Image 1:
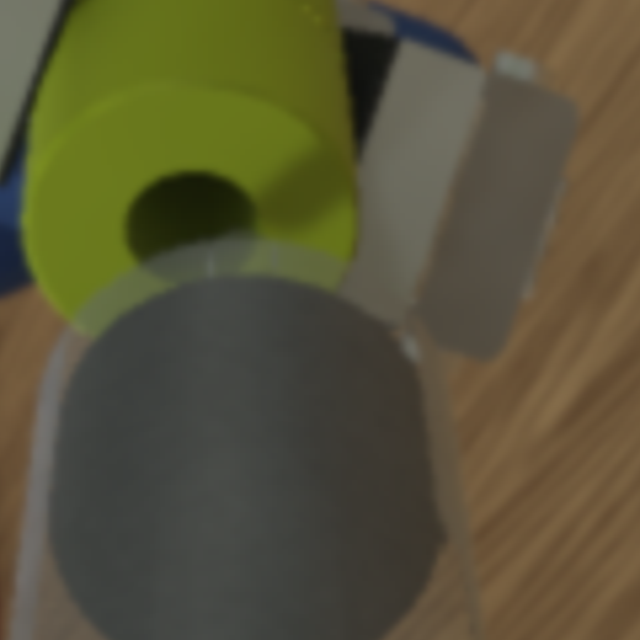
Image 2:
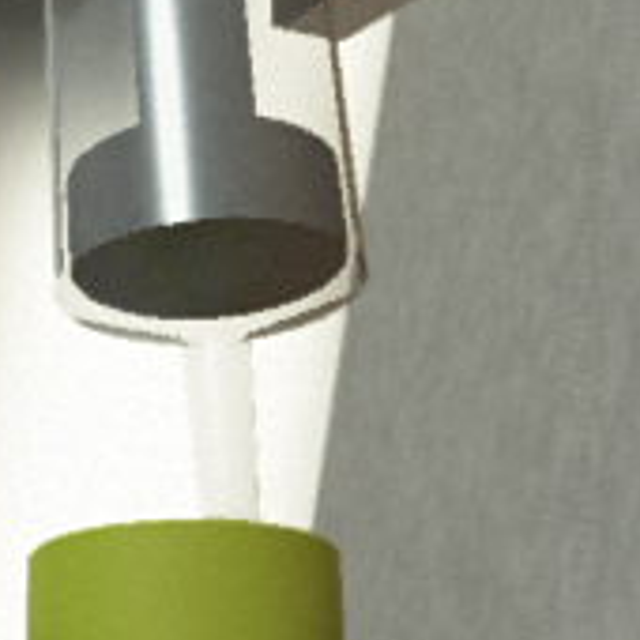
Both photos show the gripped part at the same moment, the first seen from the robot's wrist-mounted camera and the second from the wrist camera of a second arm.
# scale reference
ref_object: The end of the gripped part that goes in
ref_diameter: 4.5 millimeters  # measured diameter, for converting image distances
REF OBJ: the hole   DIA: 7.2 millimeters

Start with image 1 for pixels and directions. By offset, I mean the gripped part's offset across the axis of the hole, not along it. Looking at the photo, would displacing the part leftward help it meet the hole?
Yes
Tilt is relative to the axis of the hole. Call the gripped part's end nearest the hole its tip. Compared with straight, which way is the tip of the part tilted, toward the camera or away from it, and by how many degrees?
Away from the camera, 5°
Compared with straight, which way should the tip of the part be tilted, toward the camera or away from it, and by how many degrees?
Toward the camera, 5°
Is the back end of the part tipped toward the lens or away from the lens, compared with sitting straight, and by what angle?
Toward the lens, 5°
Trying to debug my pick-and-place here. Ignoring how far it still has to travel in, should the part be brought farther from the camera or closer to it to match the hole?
Closer
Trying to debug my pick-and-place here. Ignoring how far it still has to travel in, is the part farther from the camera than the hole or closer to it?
Farther
